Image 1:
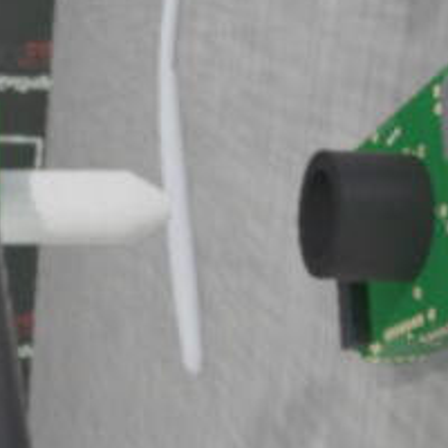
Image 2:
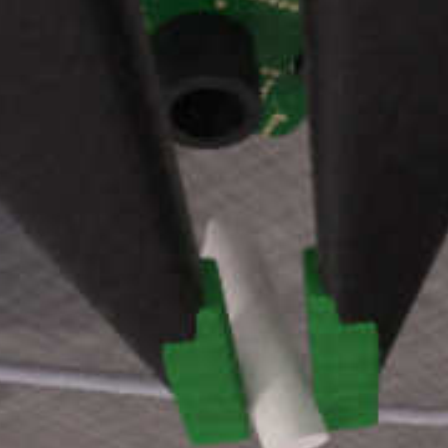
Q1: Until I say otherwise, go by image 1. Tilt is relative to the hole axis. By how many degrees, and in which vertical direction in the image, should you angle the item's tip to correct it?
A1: 2.0° down
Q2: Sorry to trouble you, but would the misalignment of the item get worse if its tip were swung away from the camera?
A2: No
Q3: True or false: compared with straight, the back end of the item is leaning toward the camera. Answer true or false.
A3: false
